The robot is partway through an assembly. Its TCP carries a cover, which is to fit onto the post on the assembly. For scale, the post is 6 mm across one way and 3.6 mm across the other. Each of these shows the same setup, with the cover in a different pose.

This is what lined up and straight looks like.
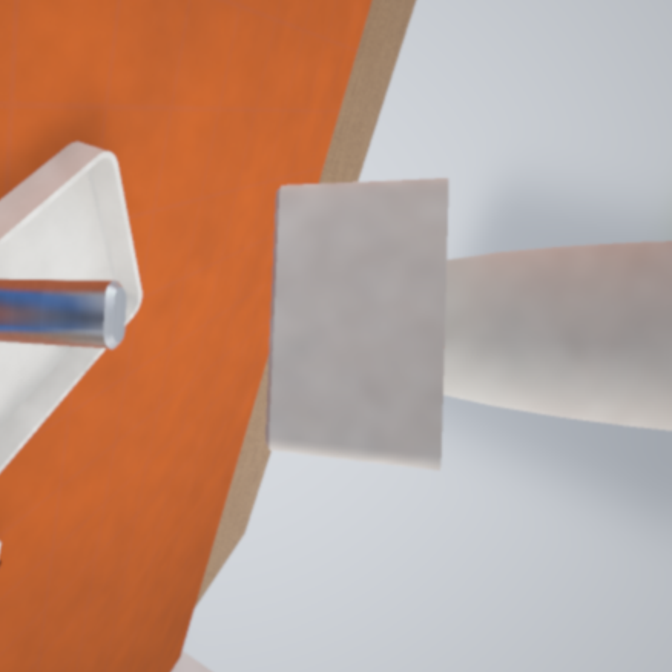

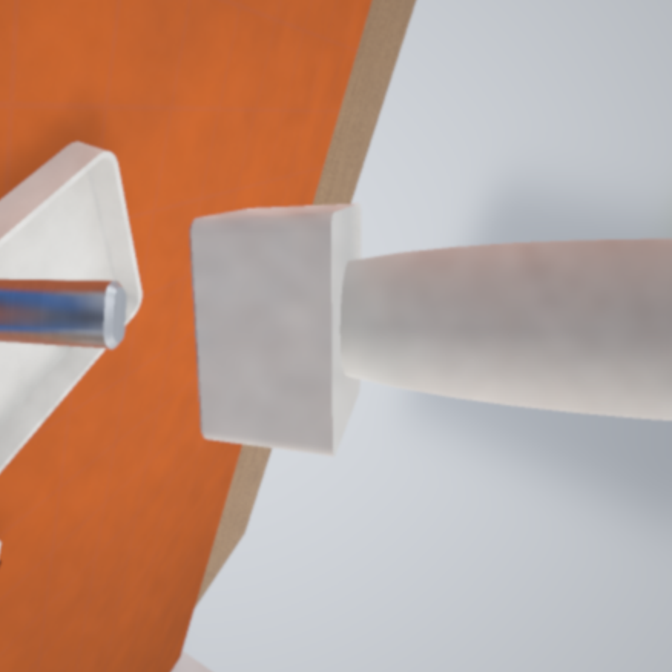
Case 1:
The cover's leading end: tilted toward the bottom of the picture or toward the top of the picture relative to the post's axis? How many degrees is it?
0°
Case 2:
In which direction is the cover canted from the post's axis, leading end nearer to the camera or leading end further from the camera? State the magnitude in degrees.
Further, 4°
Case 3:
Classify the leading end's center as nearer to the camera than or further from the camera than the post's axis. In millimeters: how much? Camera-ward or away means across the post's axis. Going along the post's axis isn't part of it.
Further, 4 mm
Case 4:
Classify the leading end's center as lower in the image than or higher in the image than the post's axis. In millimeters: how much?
0 mm
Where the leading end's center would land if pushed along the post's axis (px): [139, 311]

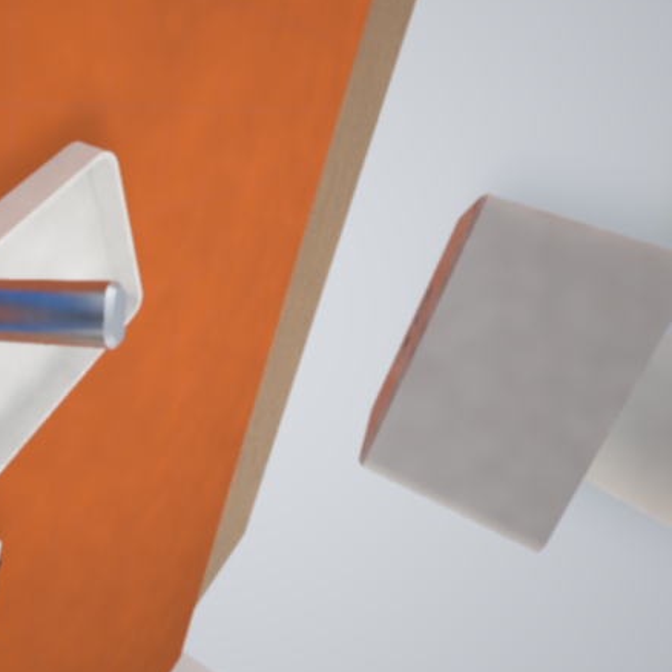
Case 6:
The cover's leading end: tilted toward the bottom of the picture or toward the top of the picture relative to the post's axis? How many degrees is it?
Up, 21°
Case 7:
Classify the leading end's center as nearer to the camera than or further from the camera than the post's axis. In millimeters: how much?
Nearer, 1 mm
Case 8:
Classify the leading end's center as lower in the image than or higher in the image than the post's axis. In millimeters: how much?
0 mm
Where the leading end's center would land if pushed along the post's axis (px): [113, 313]

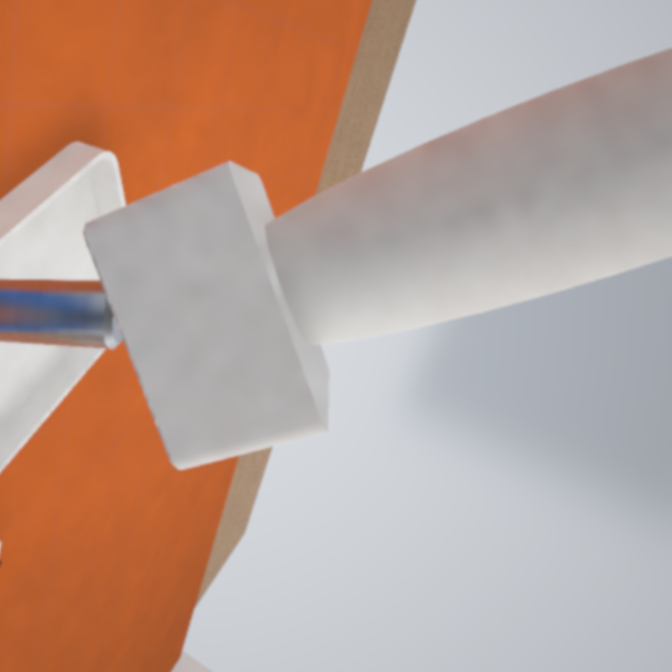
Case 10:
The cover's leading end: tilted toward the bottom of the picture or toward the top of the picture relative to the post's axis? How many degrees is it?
Down, 20°
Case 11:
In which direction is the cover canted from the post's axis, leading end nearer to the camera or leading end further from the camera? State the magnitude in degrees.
Nearer, 1°
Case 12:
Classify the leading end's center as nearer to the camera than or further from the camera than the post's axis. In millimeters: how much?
Nearer, 3 mm
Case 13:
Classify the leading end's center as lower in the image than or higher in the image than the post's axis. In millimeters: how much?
Lower, 1 mm
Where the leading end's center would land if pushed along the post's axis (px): [100, 326]

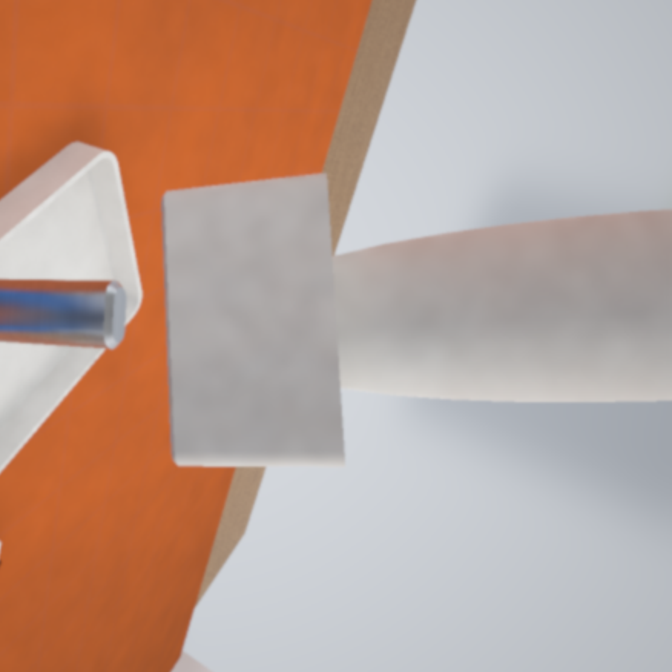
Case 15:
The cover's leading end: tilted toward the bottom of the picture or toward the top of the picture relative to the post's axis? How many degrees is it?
Down, 5°
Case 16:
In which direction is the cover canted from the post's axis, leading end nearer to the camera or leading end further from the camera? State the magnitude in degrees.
Nearer, 6°
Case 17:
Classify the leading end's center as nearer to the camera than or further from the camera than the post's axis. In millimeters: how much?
Nearer, 4 mm
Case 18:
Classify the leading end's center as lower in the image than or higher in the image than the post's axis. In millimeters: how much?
Lower, 1 mm
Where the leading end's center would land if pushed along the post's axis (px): [99, 325]

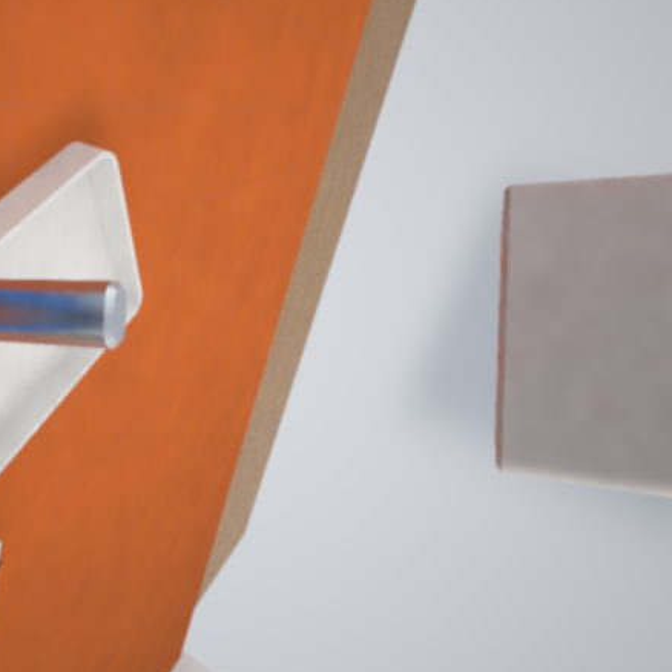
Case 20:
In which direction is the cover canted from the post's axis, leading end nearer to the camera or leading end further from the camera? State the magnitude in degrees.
Further, 9°
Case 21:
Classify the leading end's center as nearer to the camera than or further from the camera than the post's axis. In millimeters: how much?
Further, 2 mm
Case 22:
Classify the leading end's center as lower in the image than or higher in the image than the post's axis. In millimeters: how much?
0 mm
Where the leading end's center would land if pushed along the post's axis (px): [129, 316]

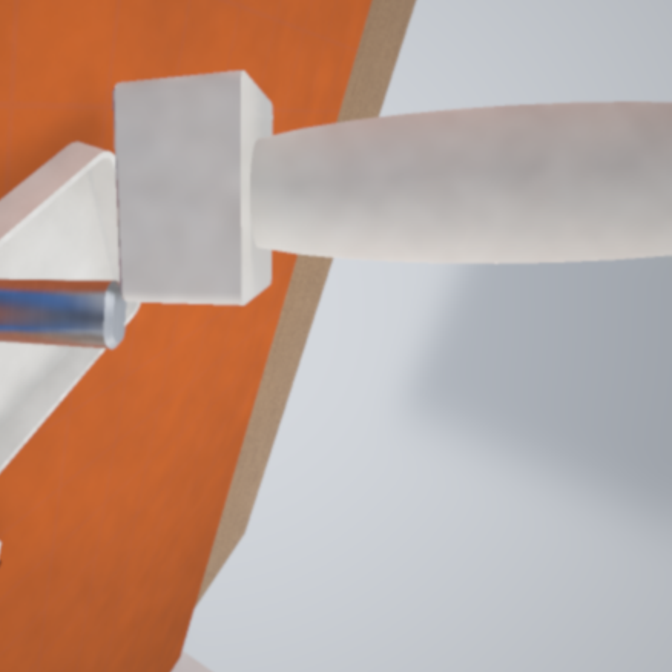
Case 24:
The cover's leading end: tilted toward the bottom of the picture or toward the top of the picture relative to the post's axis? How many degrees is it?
0°
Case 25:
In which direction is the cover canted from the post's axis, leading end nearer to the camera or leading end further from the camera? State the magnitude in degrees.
Nearer, 2°
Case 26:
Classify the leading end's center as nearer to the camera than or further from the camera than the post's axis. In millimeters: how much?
Further, 5 mm
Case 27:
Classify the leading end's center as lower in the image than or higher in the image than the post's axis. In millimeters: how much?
Higher, 11 mm
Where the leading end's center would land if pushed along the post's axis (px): [143, 197]

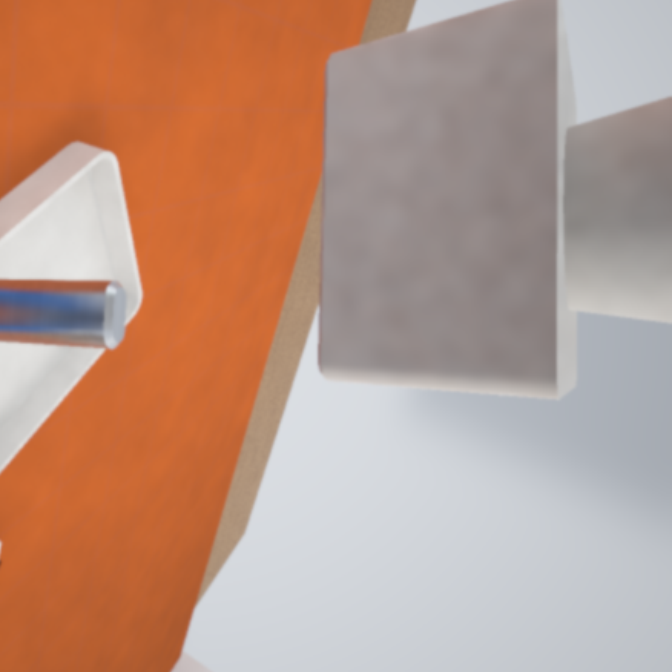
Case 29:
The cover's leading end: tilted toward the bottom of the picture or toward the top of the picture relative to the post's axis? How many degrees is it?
Down, 3°
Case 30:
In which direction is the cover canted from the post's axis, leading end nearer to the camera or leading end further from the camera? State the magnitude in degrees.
Further, 17°
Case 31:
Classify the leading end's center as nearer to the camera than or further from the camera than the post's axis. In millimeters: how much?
Nearer, 6 mm
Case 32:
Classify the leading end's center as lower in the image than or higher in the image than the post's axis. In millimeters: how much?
Higher, 6 mm
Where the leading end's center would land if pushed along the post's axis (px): [83, 240]
